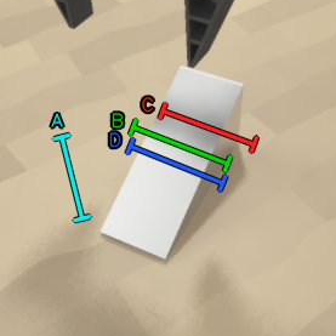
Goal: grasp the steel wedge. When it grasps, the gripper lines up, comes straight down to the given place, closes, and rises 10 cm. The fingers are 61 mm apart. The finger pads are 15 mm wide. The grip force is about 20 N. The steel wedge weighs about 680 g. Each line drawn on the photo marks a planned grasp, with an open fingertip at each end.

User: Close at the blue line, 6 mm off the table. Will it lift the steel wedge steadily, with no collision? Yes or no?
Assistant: Yes
